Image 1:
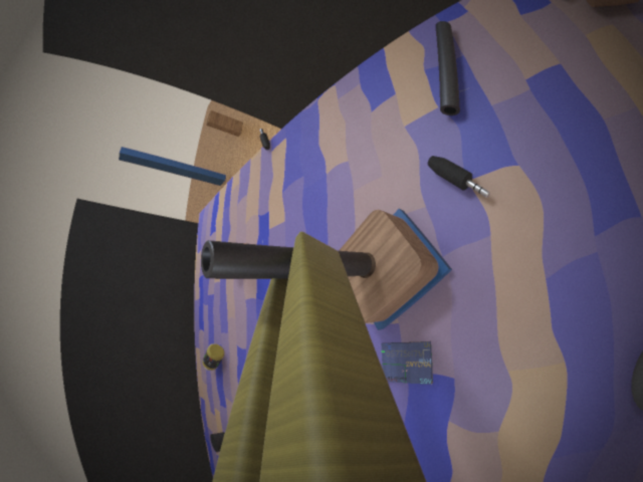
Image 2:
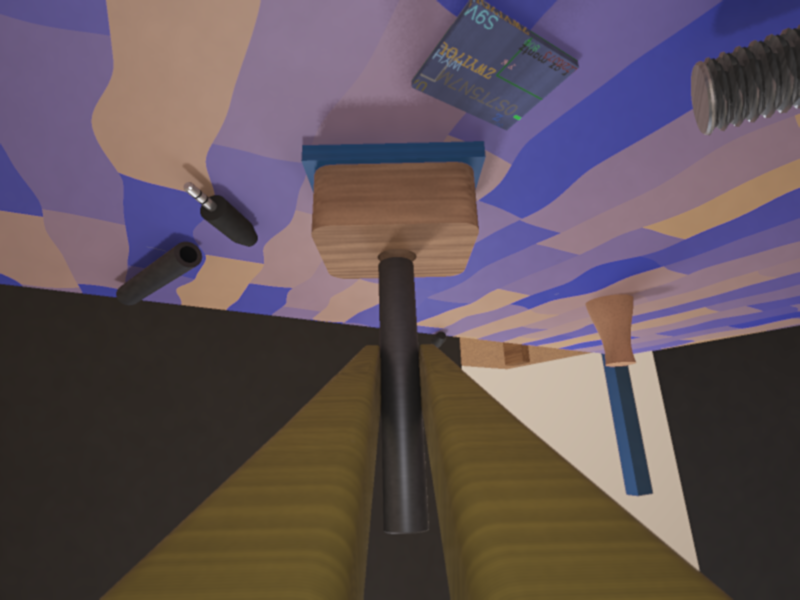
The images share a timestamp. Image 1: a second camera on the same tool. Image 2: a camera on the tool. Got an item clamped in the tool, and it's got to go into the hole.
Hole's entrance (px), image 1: x=365, y=265
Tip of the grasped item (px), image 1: x=362, y=264
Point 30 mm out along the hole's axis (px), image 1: x=322, y=259
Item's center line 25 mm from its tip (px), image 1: x=327, y=263
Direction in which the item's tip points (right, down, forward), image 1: [0.71, 0.09, 0.70]
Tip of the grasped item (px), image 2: x=395, y=265
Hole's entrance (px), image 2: x=397, y=257
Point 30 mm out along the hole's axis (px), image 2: x=398, y=343
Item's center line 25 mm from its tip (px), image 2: x=398, y=335
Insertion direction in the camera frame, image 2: [-0.02, -0.95, 0.31]
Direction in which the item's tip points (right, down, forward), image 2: [-0.04, -0.92, 0.39]
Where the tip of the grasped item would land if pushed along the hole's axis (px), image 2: x=395, y=257
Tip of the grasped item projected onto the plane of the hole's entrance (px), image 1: x=365, y=264
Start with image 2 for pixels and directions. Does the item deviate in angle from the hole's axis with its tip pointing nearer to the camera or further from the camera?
Further
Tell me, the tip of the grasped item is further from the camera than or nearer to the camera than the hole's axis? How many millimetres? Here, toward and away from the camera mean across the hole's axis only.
0 mm
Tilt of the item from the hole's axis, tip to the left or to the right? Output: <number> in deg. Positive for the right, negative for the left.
-1
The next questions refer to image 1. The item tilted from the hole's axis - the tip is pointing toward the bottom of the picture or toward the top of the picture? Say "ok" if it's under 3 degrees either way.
Up
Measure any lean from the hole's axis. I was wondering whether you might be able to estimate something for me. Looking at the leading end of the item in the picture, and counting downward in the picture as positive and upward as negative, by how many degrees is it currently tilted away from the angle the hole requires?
-4°
